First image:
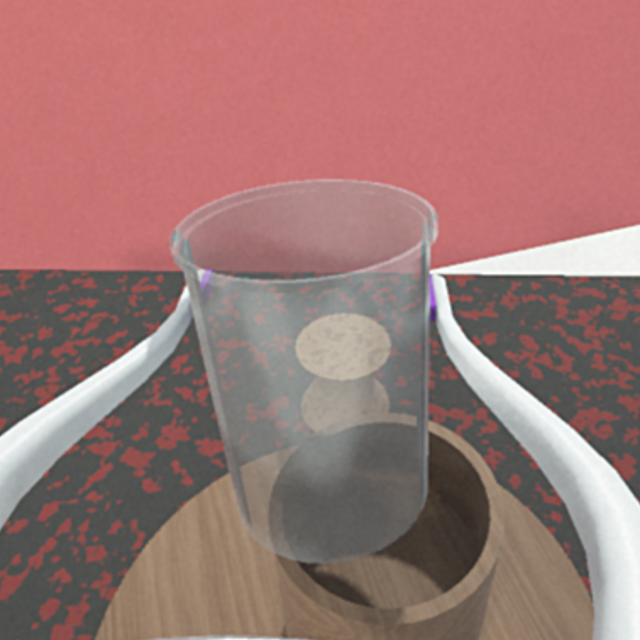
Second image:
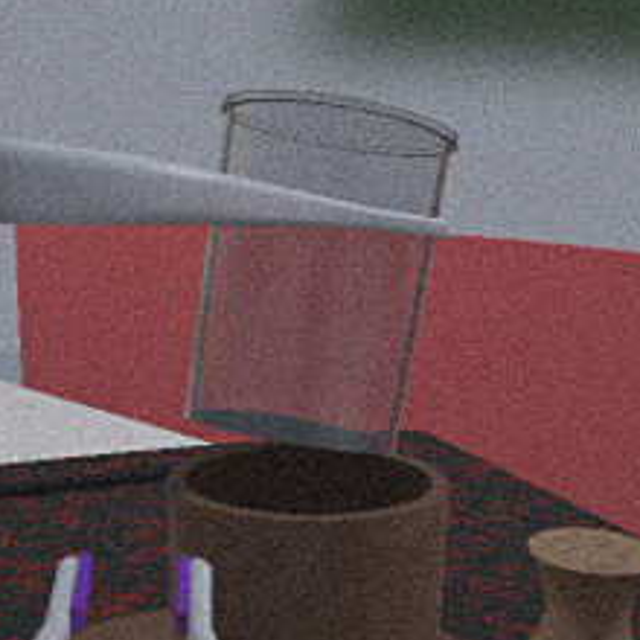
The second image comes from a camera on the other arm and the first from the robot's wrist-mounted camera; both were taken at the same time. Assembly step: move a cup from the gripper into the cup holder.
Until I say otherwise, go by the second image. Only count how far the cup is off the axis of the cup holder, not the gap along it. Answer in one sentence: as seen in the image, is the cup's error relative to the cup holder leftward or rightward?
Its error is leftward.
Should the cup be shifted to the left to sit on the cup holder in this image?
No
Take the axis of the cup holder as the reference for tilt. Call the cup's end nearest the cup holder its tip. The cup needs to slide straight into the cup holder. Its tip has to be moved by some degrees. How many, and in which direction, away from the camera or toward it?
7 degrees, away from the camera.
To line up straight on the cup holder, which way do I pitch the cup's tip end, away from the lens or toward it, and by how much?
Away from the lens, 7°
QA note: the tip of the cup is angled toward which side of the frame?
Left
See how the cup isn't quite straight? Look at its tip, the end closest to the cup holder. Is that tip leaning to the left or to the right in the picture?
Left
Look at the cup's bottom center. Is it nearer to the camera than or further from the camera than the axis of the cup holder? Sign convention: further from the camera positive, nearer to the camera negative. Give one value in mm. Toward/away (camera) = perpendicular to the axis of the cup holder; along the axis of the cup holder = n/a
13.6
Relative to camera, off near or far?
Far
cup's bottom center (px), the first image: (332, 483)
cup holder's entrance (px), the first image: (386, 503)
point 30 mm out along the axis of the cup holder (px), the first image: (388, 432)
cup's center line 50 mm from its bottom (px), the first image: (315, 320)
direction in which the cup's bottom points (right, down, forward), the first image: [0.05, 0.89, 0.46]
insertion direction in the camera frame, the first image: [-0.01, 0.79, 0.62]
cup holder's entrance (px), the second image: (308, 477)
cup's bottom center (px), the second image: (290, 430)
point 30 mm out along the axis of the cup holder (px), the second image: (309, 344)
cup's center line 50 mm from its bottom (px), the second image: (324, 221)
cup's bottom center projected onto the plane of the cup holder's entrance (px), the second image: (289, 461)
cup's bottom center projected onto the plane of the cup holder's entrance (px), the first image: (333, 499)
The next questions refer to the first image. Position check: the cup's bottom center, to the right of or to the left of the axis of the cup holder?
left
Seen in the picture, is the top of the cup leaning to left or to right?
left
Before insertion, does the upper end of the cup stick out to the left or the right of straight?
left
